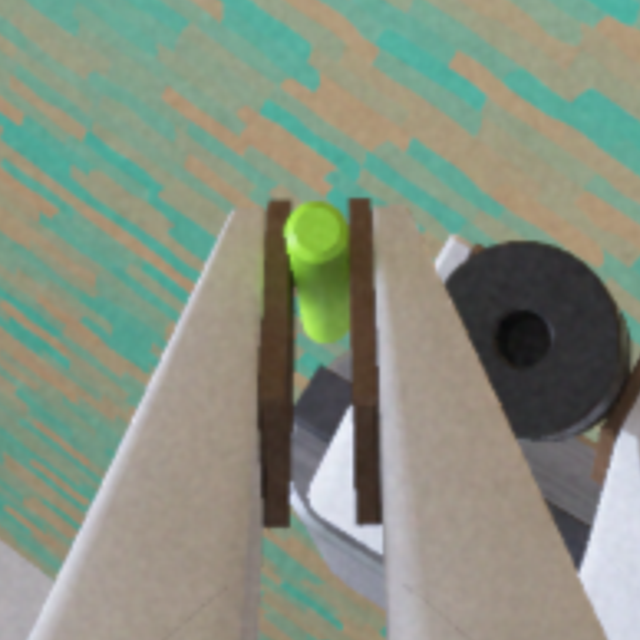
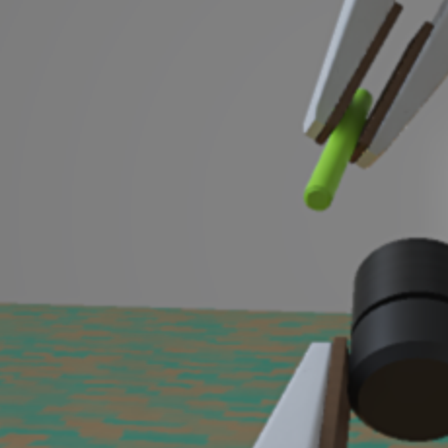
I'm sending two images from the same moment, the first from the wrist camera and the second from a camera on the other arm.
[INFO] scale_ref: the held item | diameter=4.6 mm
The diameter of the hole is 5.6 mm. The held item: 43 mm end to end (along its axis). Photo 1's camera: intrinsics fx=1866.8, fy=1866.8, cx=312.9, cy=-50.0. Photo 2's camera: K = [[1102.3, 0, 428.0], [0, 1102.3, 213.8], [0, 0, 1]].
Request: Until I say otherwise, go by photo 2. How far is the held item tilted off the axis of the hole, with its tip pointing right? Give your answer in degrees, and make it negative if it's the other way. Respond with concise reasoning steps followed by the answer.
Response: Tip at (316, 200)
30 mm back along its center line: (349, 125)
If it were straight, that would be at (328, 102)
The difference has a component of 22.6 px right
At about 5.56 px/mm, that's 22.6 / 5.56 = 4.1 mm
Its rear end leans asin(4.1 / 30) = 8° that way, so its tip points left
So: -8
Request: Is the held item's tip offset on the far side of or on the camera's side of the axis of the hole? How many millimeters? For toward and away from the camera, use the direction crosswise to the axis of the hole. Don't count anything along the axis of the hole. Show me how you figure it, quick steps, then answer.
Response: Tip at (316, 200), hole at (417, 286)
Gap along the axis ≈ 12.3 mm
Pushed straight in, it lands at (311, 248)
Its miss has a component of 32.2 px towards the camera
Scale that way ≈ 5.14 px/mm
Offset = 32.2 / 5.14 = 6.3 mm
So: 6.3 mm to the camera's side
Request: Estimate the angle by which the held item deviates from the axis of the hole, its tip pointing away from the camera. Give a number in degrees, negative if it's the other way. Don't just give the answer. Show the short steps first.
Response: Tip at (316, 200)
30 mm back along its center line: (349, 125)
If it were straight, that would be at (328, 102)
The difference has a component of 20.4 px away from the camera
At about 4.75 px/mm, that's 20.4 / 4.75 = 4.3 mm
Its rear end leans asin(4.3 / 30) = 8° that way, so its tip points towards the camera
So: -8
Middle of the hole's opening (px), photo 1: (522, 337)
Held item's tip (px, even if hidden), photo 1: (327, 320)
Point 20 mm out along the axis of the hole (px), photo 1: (499, 322)
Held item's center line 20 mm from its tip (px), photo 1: (322, 284)
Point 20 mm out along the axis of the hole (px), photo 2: (416, 208)
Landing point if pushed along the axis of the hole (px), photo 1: (351, 329)
